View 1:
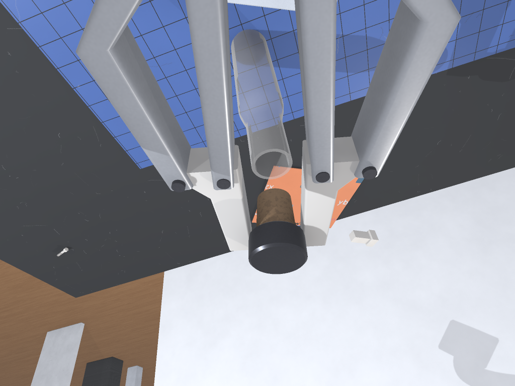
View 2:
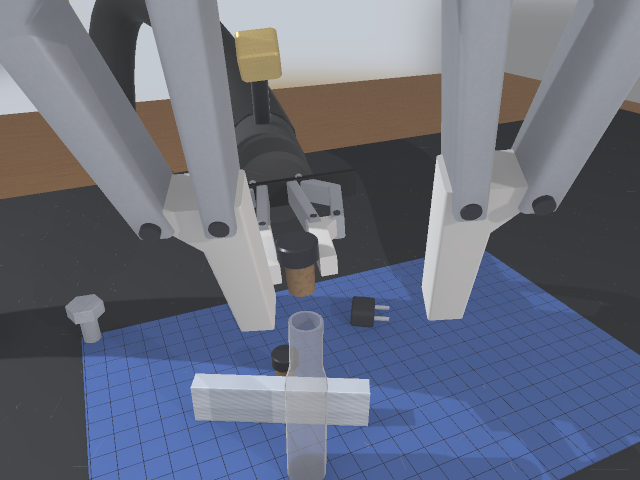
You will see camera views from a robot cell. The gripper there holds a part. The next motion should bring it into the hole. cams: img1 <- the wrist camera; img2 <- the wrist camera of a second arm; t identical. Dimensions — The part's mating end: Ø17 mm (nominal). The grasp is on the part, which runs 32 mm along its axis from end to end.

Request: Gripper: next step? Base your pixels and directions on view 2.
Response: Swing the part's rear end 4.9° to the right, pivoting on its leading end. Shift the part 2 mm to the right. Then guide it straight in.
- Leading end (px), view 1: [274, 199]
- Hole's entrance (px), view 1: [272, 164]
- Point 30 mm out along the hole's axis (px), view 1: [280, 210]
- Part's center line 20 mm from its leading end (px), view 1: [276, 235]
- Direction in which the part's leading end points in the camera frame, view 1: [-0.02, -0.75, 0.66]
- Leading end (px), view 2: [301, 288]
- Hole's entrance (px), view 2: [305, 321]
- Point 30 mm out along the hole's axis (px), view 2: [305, 278]
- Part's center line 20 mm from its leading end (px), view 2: [298, 259]
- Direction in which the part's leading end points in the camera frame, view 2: [0.08, 0.87, 0.49]
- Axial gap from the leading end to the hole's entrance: 23 mm
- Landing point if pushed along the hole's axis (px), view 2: [302, 321]
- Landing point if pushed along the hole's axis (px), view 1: [267, 165]
